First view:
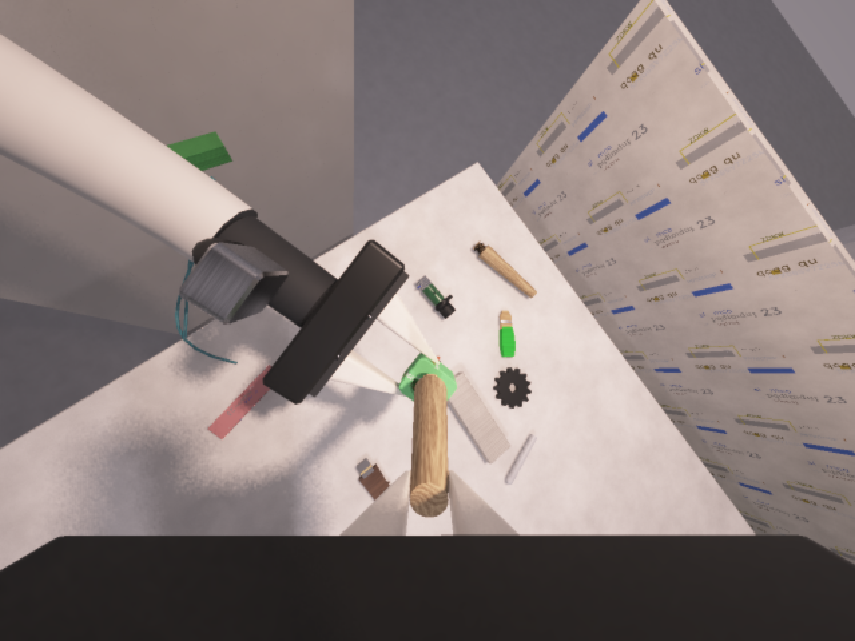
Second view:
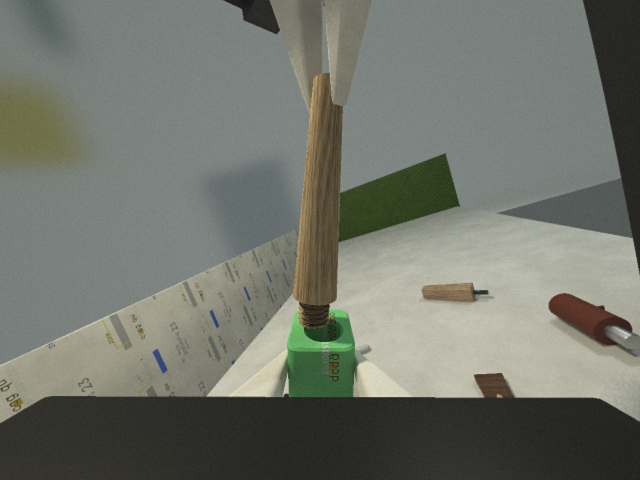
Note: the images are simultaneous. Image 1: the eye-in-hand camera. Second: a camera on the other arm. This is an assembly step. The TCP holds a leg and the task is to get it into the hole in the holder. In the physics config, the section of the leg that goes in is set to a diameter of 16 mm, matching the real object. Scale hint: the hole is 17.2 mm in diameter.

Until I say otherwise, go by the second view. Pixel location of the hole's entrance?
[323, 329]
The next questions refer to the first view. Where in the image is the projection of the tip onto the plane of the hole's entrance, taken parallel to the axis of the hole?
[430, 382]
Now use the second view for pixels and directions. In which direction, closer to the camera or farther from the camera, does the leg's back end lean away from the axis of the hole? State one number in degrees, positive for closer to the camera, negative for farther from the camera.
-2
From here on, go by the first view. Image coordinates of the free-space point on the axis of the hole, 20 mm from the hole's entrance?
[422, 394]
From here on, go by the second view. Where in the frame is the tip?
[313, 321]
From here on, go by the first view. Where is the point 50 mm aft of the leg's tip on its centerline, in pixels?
[430, 416]
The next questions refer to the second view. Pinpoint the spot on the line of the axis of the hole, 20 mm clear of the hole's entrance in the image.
[323, 291]
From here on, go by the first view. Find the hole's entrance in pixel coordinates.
[423, 385]
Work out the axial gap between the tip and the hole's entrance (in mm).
2.9 mm
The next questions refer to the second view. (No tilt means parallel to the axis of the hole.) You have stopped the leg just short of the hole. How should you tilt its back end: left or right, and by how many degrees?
Left, 4°
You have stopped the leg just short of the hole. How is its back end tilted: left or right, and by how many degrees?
Right, 4°
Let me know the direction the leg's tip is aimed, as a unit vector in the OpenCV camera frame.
[-0.06, 0.99, 0.14]
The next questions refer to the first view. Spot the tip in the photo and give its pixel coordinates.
[430, 383]
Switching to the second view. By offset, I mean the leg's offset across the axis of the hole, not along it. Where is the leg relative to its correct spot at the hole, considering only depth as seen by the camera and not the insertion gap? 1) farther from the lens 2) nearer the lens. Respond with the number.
1
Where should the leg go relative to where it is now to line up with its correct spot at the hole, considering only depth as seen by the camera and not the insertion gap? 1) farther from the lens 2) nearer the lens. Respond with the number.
2
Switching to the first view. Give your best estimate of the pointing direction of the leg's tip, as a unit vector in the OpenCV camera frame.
[0.02, -0.14, 0.99]
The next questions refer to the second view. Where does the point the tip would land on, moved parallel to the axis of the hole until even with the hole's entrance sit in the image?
[313, 326]
